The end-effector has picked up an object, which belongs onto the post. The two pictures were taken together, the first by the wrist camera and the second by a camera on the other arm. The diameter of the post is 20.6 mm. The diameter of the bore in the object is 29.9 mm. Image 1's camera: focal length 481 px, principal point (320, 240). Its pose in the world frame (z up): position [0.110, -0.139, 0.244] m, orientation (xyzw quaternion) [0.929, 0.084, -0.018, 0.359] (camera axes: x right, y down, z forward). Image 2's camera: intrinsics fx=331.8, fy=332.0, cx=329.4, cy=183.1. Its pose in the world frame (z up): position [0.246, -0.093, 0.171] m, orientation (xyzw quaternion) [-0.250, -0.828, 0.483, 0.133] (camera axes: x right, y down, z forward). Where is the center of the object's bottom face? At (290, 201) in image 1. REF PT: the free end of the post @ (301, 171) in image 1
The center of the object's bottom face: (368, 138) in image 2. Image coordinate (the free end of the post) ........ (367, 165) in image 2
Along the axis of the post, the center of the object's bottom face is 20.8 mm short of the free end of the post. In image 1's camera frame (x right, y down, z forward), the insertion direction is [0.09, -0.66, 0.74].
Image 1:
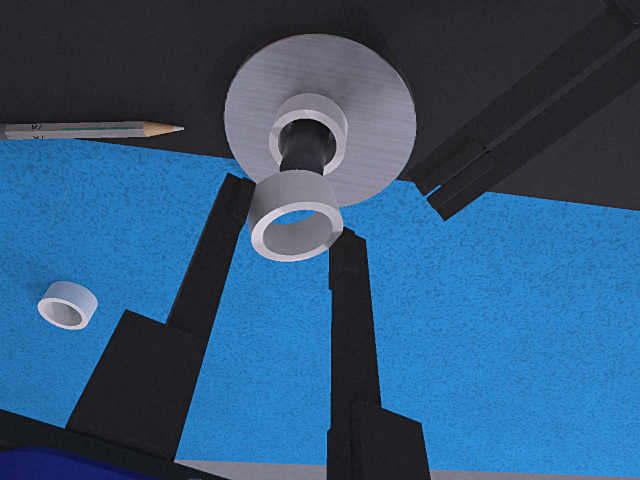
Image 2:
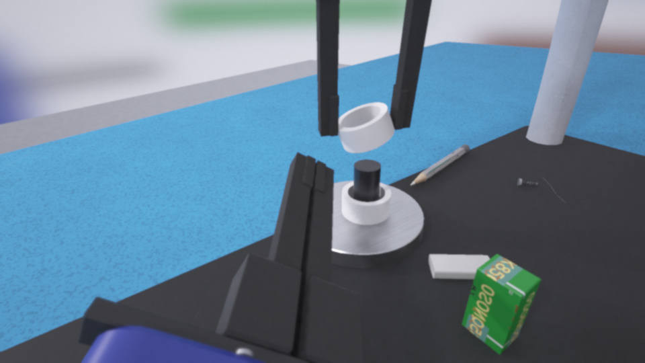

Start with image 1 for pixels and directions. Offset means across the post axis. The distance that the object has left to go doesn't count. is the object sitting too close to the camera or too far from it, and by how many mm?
too far from the camera, 2.6 mm
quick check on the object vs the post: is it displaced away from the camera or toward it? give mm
away from the camera, 2.6 mm
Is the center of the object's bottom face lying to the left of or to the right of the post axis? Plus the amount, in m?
0.0020 m left
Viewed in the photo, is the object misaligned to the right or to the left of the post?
Left
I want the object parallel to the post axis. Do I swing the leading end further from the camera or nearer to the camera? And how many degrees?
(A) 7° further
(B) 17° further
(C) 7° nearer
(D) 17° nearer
A
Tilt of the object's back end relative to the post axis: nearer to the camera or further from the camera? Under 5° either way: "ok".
Further
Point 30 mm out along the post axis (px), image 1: (292, 211)
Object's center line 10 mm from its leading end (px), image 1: (294, 219)
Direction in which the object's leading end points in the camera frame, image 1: [-0.22, -0.78, 0.59]
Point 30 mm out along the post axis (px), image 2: (368, 127)
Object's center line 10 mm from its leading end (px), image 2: (364, 126)
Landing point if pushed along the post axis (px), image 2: (367, 163)
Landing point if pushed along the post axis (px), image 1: (296, 175)
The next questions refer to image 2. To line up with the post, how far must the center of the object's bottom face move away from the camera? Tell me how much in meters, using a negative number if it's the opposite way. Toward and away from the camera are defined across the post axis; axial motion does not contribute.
-0.0033
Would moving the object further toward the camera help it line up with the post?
Yes
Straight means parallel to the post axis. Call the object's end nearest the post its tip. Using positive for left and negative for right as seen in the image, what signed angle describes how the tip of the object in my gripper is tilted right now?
-20°
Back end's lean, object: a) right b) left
b
